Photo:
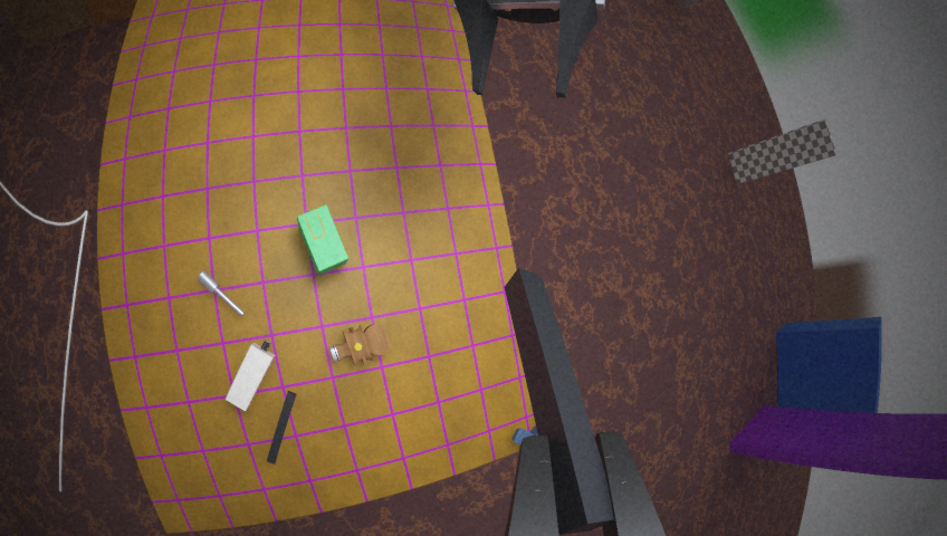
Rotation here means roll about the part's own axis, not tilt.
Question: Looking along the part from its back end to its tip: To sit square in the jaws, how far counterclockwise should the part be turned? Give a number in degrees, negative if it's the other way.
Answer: 25
